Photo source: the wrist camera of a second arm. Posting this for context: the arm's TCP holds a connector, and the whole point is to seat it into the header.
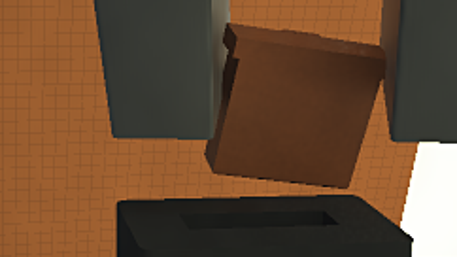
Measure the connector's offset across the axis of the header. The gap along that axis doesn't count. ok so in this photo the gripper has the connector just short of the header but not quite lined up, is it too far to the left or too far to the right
too far to the right

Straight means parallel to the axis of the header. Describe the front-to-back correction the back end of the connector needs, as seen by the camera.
Leaning away from the camera

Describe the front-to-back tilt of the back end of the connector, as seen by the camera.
Leaning toward the camera

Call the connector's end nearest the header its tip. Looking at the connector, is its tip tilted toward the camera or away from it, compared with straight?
away

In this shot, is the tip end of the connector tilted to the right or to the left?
It's tilted to the left.

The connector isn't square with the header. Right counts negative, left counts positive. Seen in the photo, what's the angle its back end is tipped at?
-10°

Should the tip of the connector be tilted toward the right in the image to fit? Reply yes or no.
yes

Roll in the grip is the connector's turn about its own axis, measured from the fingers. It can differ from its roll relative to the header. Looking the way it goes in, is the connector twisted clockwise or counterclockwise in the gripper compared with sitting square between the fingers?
It's twisted counterclockwise in the gripper.

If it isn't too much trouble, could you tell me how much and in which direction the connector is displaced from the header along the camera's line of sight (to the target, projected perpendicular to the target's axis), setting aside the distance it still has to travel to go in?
5.6 mm away from the camera
